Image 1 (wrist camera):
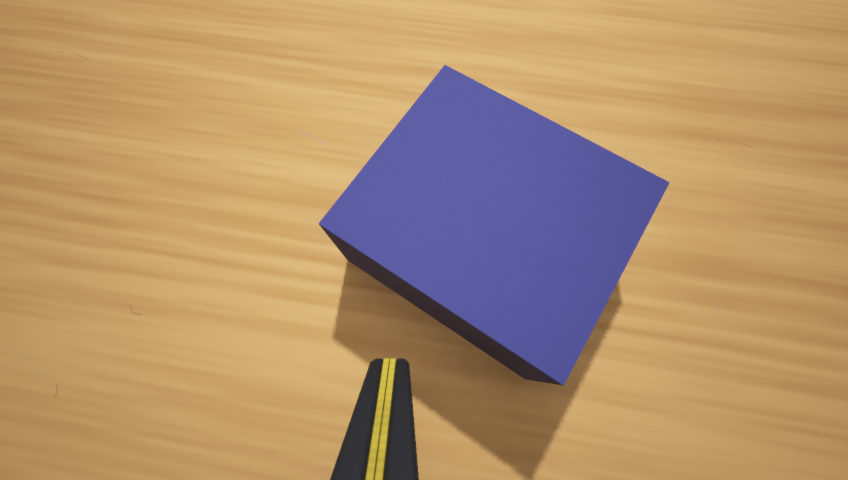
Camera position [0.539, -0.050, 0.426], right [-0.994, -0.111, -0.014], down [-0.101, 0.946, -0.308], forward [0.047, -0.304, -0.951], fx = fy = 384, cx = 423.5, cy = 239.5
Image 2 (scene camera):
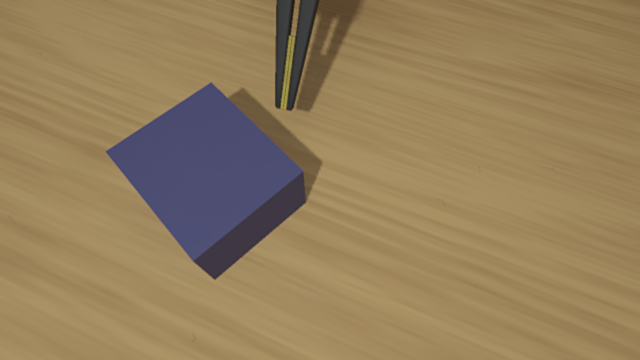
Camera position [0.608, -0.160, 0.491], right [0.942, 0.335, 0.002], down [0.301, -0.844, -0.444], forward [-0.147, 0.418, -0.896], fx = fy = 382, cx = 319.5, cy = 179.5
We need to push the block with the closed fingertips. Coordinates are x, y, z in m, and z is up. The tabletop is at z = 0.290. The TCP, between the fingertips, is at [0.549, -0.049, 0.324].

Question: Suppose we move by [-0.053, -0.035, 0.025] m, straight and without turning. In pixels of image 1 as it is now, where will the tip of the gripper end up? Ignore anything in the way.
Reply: [644, 222]

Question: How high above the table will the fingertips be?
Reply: 0.059 m

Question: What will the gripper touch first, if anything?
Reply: Nothing
